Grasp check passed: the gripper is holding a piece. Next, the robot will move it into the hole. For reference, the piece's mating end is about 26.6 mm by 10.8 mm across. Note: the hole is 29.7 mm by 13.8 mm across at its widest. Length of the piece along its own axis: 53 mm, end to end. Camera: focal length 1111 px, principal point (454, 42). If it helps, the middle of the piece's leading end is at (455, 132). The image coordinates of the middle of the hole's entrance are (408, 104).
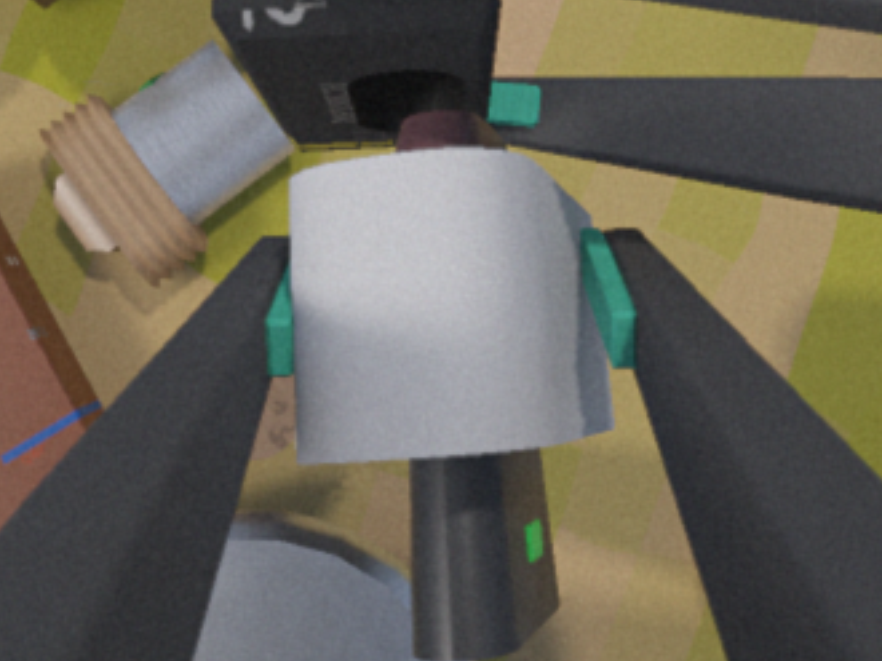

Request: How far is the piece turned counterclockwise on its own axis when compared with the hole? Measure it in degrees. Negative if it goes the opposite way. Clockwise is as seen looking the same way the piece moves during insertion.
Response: +15
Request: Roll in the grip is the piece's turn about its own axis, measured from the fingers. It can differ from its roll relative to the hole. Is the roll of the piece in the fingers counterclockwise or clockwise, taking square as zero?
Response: Counterclockwise
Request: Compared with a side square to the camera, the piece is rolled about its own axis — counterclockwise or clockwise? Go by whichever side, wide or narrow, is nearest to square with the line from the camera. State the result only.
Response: Counterclockwise
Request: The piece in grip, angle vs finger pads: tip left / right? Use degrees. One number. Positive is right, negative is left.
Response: -3
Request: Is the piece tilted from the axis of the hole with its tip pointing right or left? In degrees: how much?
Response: Left, 1°
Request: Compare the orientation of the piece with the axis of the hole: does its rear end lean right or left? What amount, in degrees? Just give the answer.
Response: Right, 1°
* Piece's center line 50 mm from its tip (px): (490, 600)
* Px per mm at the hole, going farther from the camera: 2.1
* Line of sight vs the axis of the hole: 75°
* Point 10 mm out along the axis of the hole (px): (411, 185)
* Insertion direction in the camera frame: [-0.05, -0.95, 0.31]
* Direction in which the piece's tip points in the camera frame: [-0.07, -0.95, 0.31]
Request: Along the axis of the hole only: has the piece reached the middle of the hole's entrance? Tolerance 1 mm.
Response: No
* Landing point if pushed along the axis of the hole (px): (453, 93)
